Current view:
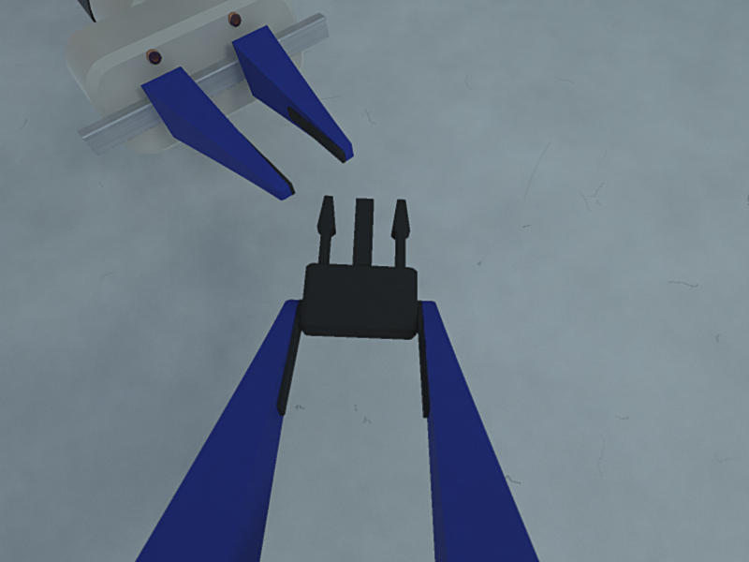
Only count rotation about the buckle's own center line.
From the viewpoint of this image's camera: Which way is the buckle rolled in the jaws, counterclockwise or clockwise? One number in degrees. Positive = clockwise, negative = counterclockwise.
4
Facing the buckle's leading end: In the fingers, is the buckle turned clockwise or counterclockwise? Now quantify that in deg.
Counterclockwise, 4°
